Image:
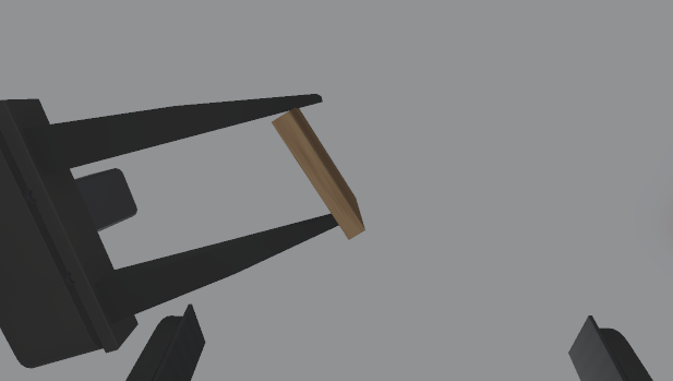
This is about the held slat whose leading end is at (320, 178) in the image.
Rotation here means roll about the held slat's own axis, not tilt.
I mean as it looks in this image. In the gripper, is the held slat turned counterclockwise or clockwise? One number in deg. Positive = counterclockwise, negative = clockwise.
+17
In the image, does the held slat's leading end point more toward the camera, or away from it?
toward
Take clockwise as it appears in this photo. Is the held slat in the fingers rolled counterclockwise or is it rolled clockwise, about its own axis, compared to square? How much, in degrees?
counterclockwise, 17 deg
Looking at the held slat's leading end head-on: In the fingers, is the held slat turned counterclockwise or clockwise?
counterclockwise
